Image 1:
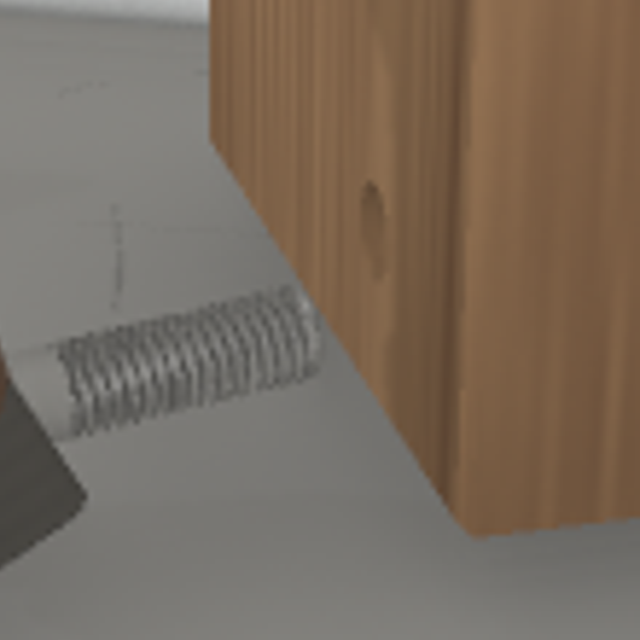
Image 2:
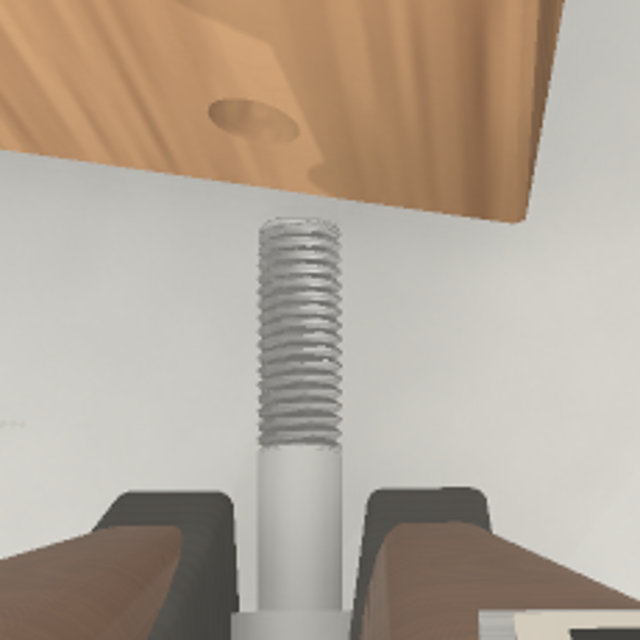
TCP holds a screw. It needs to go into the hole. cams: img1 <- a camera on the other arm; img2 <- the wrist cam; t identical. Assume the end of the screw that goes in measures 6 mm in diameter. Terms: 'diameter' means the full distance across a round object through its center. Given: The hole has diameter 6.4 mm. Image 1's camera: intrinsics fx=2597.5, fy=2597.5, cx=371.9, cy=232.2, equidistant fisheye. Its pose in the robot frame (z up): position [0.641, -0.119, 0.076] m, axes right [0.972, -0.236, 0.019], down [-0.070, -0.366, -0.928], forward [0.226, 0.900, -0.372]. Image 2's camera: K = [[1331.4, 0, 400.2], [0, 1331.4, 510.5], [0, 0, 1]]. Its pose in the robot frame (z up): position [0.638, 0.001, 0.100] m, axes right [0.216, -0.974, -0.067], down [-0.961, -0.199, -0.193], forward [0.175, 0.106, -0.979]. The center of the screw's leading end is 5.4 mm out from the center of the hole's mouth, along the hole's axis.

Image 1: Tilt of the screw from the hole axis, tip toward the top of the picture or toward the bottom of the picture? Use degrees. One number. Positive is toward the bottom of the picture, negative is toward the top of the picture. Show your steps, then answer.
Tip at [303, 331]
10 mm back along its center line: [150, 369]
If it were straight, that would be at [140, 346]
The difference has a component of 22.8 px toward the bottom of the picture
At about 16.81 px/mm, that's 22.8 / 16.81 = 1.4 mm
Its rear end leans asin(1.4 / 10) = 8° that way, so its tip points toward the top of the picture
Answer: -8

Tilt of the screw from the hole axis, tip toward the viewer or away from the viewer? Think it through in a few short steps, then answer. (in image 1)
If it were straight, the screw would be seen about 77° from end-on
It's seen about 69° from end-on
Its rear end leans 77 - 69 = 8° toward the viewer, so its tip points away from the viewer
Answer: Away

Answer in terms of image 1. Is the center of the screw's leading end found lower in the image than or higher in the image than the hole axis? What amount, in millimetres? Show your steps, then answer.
Tip at [303, 331], hole at [374, 232]
Gap along the axis ≈ 5.4 mm
Pushed straight in, it lands at [388, 323]
Its miss has a component of 91.5 px toward the bottom of the picture
Scale that way ≈ 16.3 px/mm
Offset = 91.5 / 16.3 = 5.6 mm
Answer: Lower, 5.6 mm

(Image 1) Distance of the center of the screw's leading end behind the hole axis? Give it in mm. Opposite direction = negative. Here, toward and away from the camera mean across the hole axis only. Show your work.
Image 1: tip at [303, 331], hole at [374, 232]
Image 2: tip at [299, 229], hole at [253, 122]
Let g be the gap along the axis, d the offset away from image 1's camera, and s the offset downward in image 1
s ≈ 5.6 mm
In image 1 it looks 4.8 mm out along the axis: 0.97 g + 0.26 d = 4.8
In image 2 it looks 4.7 mm across the axis (right is positive): -0.77 d + 0.63 s = 4.7
Solving: g = 5.4 mm, d = -1.5 mm
Answer: -1.5
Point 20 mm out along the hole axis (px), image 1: [53, 260]
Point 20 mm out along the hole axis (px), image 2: [192, 401]
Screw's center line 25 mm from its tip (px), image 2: [299, 583]
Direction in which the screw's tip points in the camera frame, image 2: [-0.01, -0.99, 0.13]
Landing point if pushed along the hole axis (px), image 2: [314, 159]

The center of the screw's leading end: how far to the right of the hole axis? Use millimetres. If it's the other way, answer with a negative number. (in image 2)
4.6

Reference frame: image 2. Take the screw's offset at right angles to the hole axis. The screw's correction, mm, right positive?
-4.6 mm

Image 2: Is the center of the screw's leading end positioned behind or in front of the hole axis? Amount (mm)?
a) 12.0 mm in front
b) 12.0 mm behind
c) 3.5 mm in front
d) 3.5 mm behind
d

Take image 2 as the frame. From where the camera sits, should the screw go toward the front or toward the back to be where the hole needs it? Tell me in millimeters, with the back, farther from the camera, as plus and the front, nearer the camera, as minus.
-3.5 mm
